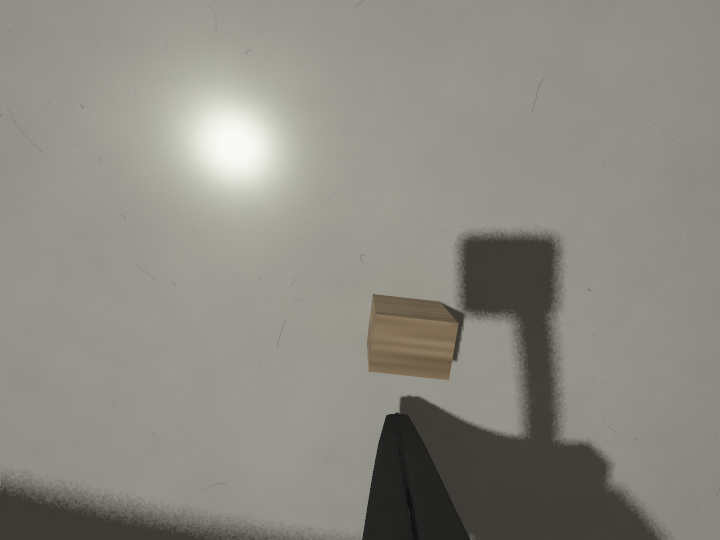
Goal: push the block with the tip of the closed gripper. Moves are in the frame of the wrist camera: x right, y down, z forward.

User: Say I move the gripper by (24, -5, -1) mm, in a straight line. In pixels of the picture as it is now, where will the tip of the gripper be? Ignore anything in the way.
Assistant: (459, 410)

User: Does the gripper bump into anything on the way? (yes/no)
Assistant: no
